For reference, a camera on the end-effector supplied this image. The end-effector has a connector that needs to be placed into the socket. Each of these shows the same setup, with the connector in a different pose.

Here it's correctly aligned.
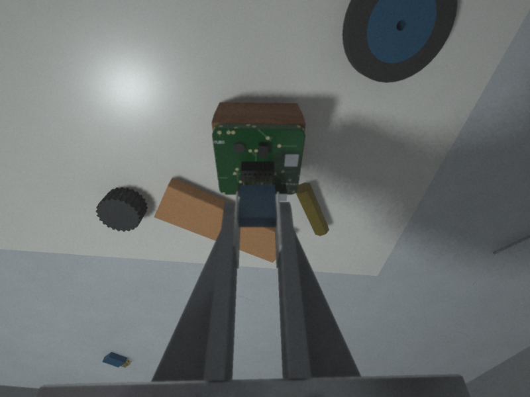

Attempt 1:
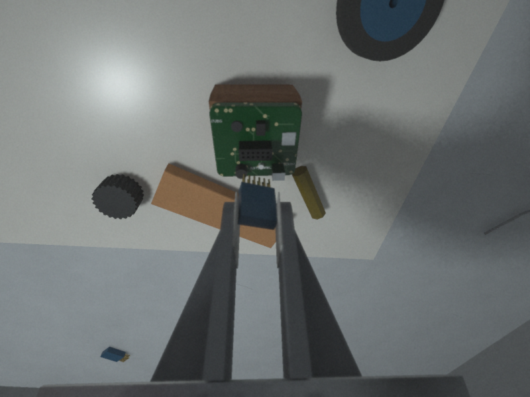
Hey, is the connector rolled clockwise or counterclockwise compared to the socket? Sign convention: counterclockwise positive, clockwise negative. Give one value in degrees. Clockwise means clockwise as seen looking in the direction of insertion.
-16

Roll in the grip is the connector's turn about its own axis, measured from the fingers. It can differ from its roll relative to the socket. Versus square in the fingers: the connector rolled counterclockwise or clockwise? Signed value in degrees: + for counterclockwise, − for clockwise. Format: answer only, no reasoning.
-16
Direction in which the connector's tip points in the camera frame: [-0.06, -0.70, 0.71]

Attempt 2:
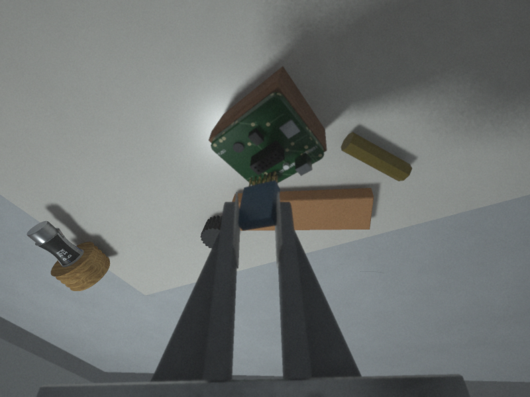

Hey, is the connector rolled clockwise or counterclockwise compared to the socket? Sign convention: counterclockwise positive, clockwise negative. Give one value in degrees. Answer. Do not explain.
-15

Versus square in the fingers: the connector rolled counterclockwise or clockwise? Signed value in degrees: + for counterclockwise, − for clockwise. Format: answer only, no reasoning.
+26
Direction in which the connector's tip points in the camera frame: [0.11, -0.76, 0.64]
